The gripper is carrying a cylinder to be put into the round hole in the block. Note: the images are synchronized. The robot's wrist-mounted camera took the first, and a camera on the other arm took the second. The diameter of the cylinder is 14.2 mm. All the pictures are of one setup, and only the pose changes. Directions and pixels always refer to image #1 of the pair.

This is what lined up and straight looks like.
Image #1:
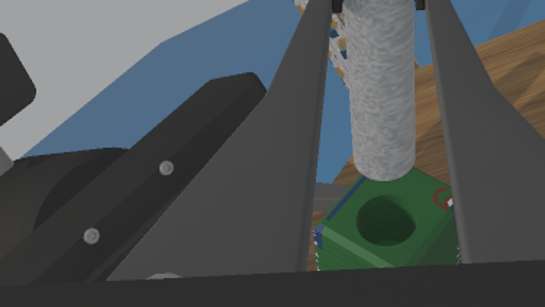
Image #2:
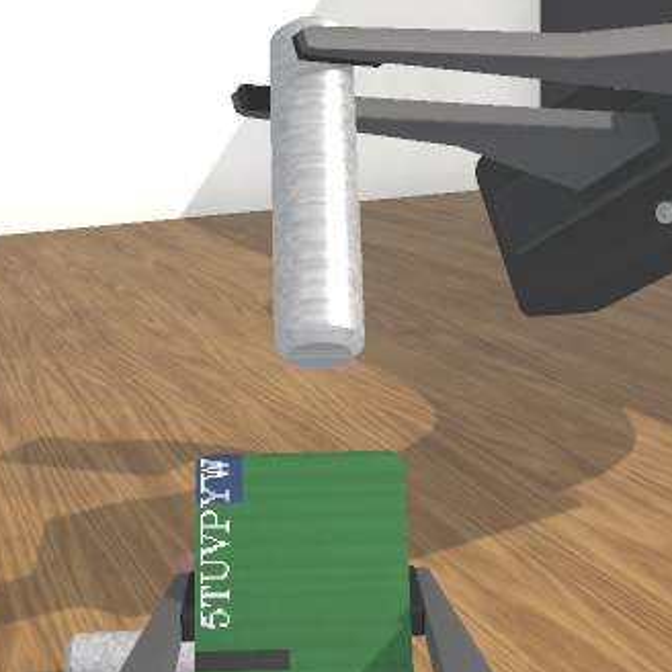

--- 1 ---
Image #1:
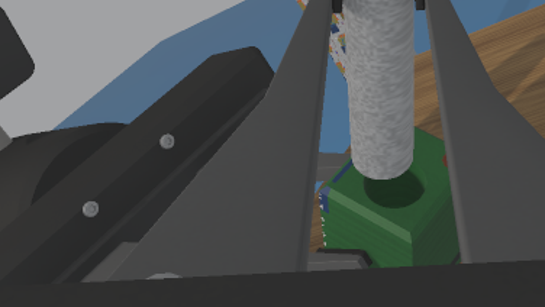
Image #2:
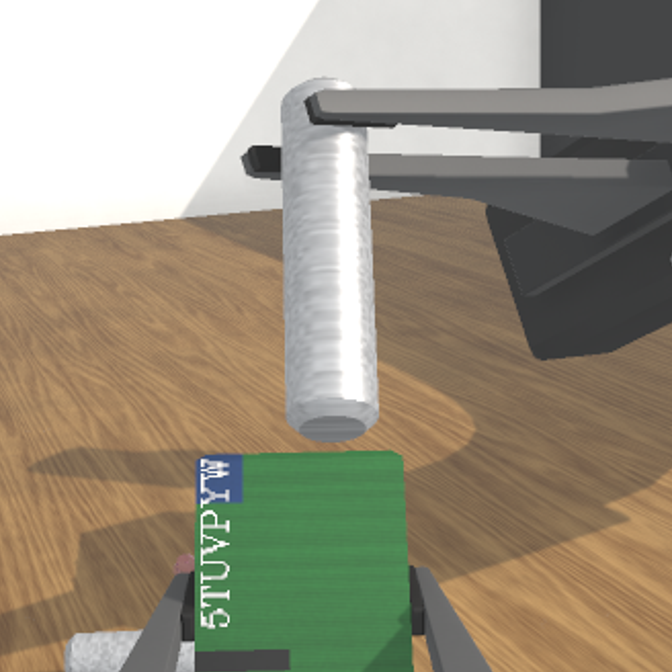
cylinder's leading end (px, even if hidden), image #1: (382, 160)
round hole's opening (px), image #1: (394, 182)
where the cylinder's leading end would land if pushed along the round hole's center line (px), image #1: (383, 182)
